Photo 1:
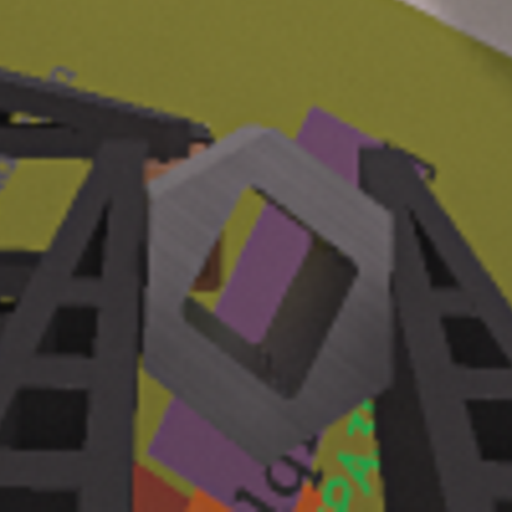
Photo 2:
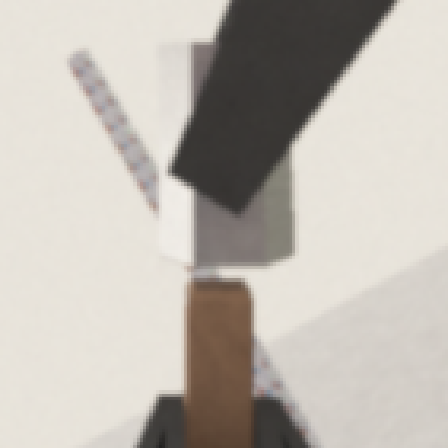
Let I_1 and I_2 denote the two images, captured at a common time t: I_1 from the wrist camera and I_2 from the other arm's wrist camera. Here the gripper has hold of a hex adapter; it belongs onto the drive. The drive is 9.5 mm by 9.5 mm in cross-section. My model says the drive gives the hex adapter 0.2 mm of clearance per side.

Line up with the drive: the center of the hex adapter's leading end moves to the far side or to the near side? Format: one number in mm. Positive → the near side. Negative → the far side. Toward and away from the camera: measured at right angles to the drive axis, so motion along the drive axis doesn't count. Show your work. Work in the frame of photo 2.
Leading end at [227, 256], drive at [218, 284]
Gap along the axis ≈ 2.6 mm
Pushed straight on, it lands at [227, 274]
Its miss has a component of 10.0 px to the far side
Scale that way ≈ 1.58 px/mm
Offset = 10.0 / 1.58 = 6.3 mm
Final answer: +6.3

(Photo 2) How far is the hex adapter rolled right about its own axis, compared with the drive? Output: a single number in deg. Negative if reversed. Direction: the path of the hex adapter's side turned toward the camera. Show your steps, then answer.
Across its leading end, its midline runs from [176, 251] to [281, 262]
Matched to the drive, that would run from [168, 257] to [286, 256]
So it's rolled about 32° left
Final answer: -32

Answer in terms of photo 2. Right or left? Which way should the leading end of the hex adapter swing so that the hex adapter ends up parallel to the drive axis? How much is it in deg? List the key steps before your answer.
Leading end at [227, 256]
10 mm back along its center line: [226, 186]
If it were straight, that would be at [227, 186]
The difference has a component of 1.8 px left
At about 6.54 px/mm, that's 1.8 / 6.54 = 0.3 mm
Its tail end leans asin(0.3 / 10) = 2° that way, so its leading end points right
Final answer: 2° left

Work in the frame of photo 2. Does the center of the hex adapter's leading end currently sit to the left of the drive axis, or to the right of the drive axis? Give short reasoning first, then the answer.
Leading end at [227, 256], drive at [218, 284]
Gap along the axis ≈ 2.6 mm
Pushed straight on, it lands at [227, 274]
Its miss has a component of 8.5 px right
Scale that way ≈ 6.81 px/mm
Offset = 8.5 / 6.81 = 1.2 mm
Final answer: right
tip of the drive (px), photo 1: [172, 230]
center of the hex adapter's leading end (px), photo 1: [240, 255]
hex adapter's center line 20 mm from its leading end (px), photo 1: [257, 275]
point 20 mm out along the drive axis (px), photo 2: [219, 139]
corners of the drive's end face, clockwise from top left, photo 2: [190, 277], [244, 278], [248, 291], [192, 290]
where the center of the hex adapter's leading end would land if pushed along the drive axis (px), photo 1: [238, 252]
